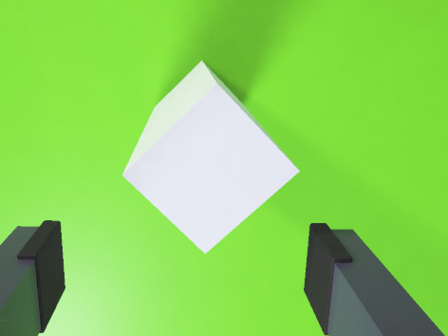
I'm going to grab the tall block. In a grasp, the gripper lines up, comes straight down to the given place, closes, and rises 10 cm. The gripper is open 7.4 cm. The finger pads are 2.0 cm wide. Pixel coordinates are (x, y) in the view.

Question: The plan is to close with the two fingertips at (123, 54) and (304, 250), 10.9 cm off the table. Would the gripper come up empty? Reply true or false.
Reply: false
